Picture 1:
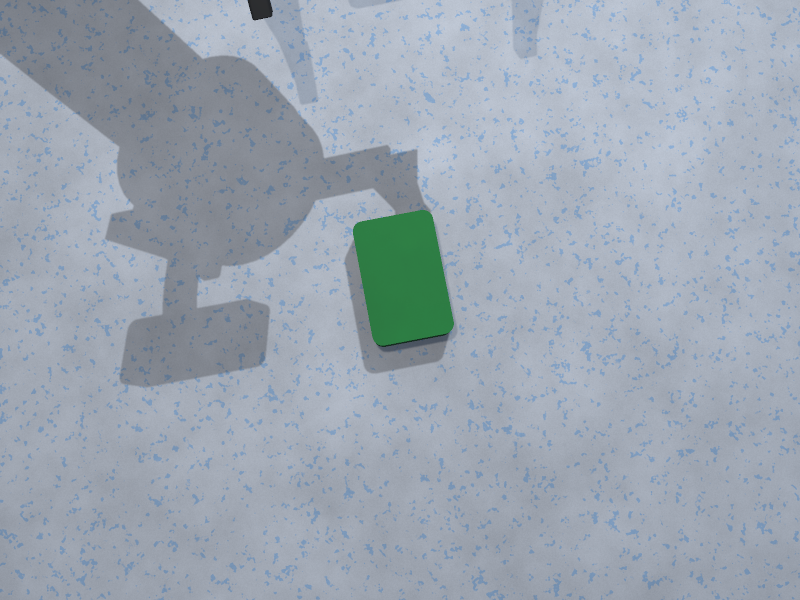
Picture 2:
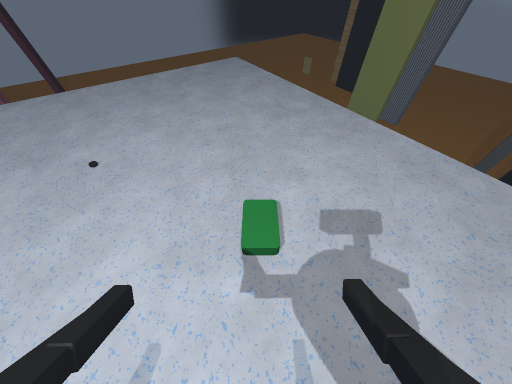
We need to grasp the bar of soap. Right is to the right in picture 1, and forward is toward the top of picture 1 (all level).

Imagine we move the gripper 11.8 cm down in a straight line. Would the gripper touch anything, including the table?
No.
